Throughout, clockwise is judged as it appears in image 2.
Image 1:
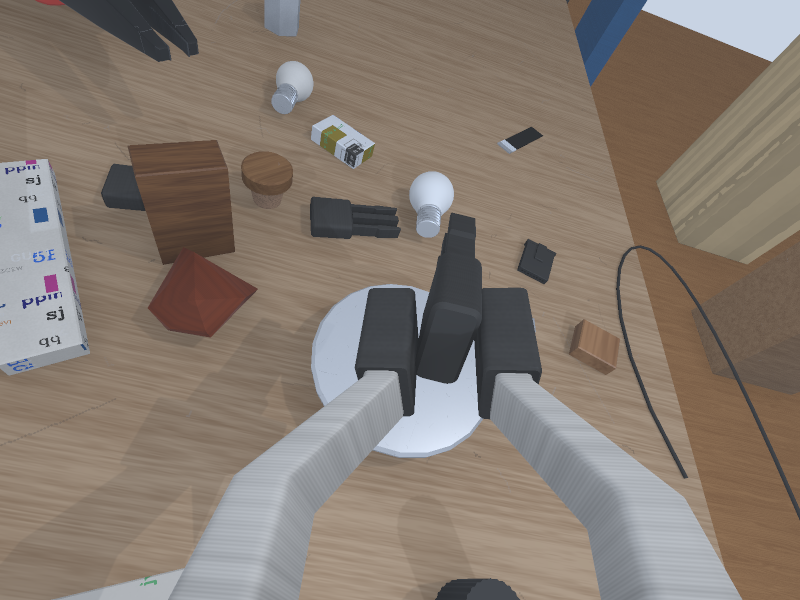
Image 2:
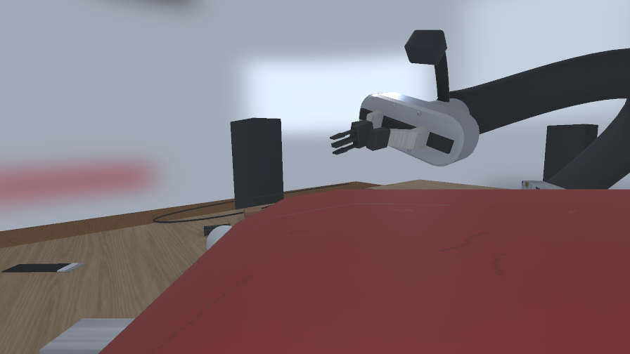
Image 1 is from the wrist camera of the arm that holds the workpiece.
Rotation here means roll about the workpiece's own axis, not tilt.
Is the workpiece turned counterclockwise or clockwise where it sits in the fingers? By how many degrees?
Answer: Counterclockwise, 14°
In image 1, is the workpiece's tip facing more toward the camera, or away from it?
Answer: Away
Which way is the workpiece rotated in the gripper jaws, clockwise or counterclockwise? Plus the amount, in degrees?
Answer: Counterclockwise, 14°
